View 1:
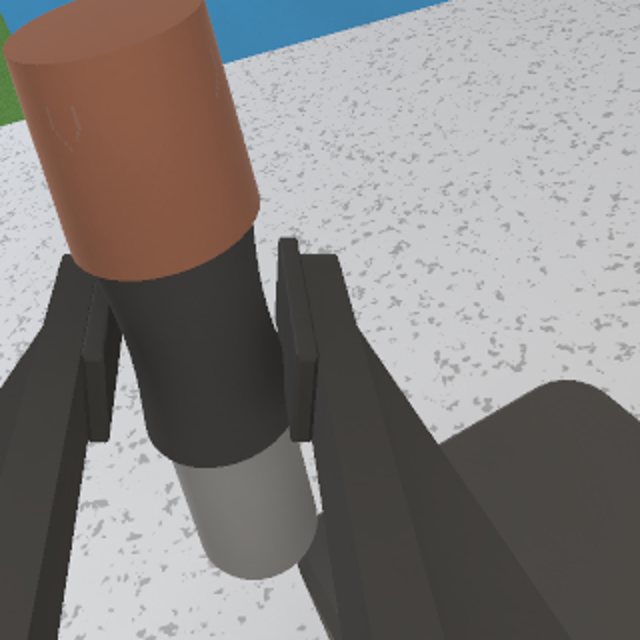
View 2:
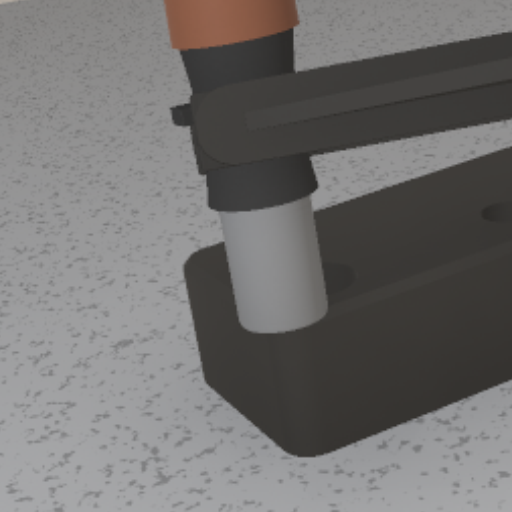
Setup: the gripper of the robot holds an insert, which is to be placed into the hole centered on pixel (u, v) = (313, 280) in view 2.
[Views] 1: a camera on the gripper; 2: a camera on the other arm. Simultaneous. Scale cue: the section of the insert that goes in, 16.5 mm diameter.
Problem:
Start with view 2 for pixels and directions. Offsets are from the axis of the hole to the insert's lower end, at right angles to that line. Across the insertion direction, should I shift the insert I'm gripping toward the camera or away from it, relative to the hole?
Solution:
I should shift it away from the camera.
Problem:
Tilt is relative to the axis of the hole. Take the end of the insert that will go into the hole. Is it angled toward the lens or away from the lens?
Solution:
Toward the lens
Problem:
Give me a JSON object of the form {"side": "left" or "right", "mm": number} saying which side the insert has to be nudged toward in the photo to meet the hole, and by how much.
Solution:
{"side": "right", "mm": 6.6}
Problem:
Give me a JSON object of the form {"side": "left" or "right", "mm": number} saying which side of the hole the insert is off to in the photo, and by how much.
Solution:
{"side": "left", "mm": 6.6}
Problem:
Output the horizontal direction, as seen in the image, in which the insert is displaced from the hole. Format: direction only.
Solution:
left
